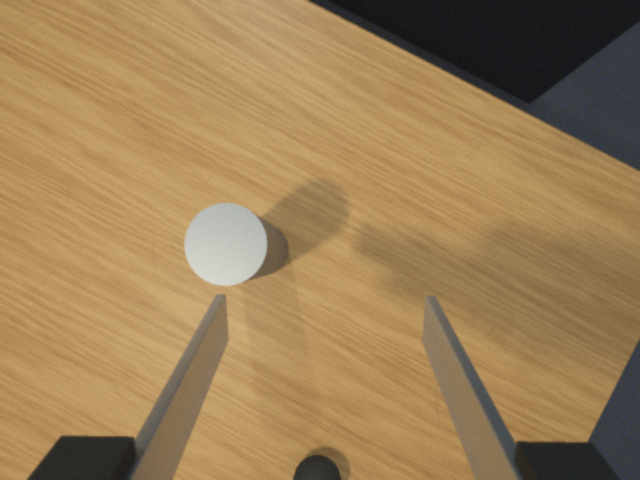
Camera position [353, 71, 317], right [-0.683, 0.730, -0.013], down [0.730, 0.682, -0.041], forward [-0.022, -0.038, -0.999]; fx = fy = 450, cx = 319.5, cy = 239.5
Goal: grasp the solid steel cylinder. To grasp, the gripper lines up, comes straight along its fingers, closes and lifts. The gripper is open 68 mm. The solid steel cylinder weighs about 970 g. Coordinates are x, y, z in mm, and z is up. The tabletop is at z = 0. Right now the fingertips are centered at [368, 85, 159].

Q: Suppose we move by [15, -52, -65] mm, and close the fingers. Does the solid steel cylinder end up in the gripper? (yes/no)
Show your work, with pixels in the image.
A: Open fingertips: [160, 250] and [297, 251]
Their height above the table: 94 mm
Way in: clear.
The fingers overlap it by 27 mm from their tips.
Width at the pads: 37 mm
Once gripped, the pads press on it head-on.
Weight: about 970 g
Center of mass: [248, 247]
The pads can hold that.
Answer: yes
